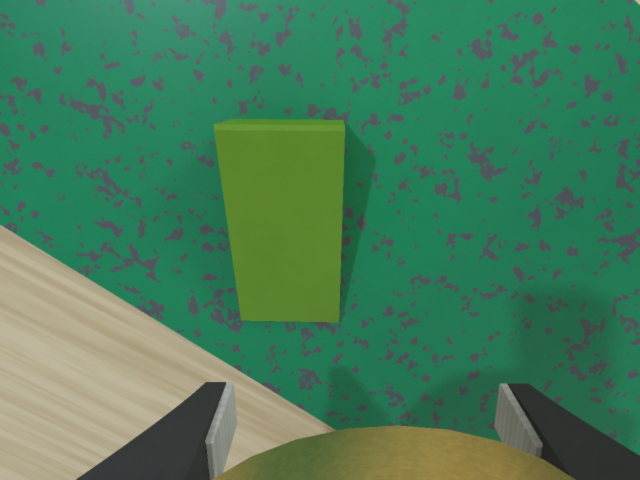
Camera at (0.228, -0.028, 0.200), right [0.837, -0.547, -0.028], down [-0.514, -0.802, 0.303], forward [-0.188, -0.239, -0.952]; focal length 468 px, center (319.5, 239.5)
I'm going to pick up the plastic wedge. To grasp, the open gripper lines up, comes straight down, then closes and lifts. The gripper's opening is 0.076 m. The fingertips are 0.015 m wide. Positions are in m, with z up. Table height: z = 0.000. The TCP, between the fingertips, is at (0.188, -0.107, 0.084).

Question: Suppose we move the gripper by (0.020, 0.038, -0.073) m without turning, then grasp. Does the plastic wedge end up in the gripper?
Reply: No

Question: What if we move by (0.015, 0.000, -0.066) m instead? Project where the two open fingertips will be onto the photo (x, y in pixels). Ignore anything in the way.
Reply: (295, 287) and (477, 287)

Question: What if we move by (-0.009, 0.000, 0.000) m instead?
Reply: (212, 415) and (468, 418)

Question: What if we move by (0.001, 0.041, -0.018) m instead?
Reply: (171, 271) and (418, 270)
